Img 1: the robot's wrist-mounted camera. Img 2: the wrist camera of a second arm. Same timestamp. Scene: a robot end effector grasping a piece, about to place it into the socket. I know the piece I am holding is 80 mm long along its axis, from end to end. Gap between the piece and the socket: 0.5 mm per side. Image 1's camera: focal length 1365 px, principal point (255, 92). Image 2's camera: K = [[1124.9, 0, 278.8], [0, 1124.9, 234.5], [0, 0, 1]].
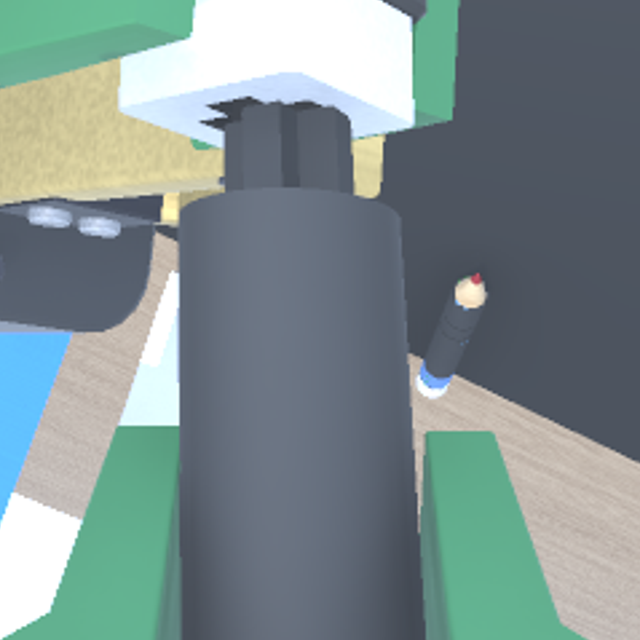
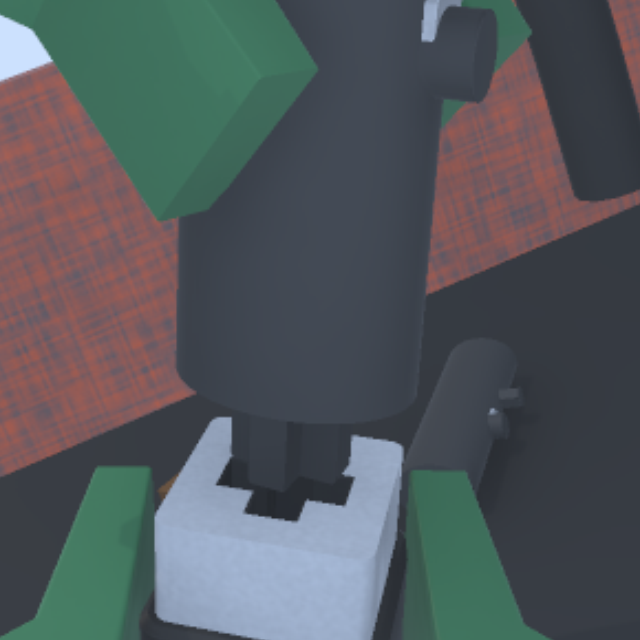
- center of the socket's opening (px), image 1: (268, 117)
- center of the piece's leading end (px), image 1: (286, 119)
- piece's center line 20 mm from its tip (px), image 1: (294, 347)
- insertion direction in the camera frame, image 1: [0.02, -0.95, 0.30]
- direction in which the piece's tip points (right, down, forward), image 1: [-0.03, -0.94, 0.33]
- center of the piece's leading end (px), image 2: (289, 463)
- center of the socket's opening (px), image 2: (285, 480)
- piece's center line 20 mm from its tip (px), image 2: (300, 264)
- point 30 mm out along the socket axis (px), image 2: (297, 173)
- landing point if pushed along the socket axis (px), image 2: (289, 468)
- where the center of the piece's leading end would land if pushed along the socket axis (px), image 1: (286, 113)
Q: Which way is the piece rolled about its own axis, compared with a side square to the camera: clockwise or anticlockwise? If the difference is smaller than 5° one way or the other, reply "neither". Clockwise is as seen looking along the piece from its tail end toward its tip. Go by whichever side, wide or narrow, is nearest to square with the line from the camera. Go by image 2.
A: clockwise
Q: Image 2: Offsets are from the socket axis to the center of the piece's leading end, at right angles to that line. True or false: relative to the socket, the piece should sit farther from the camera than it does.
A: False
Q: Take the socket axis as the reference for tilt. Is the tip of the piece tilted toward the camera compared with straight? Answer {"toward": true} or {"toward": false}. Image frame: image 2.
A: {"toward": true}
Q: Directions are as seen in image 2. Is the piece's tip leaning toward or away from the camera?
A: It's leaning toward the camera.
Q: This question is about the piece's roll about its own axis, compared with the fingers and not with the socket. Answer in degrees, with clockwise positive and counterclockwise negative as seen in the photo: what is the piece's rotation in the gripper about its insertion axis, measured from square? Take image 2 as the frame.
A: -24°
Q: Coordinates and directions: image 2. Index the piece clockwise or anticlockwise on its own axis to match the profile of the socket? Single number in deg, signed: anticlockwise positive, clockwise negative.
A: +11
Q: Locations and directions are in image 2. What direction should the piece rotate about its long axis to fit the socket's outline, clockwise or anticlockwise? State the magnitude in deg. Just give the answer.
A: 11° anticlockwise
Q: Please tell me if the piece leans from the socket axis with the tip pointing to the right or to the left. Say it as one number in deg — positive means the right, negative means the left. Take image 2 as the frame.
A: -1
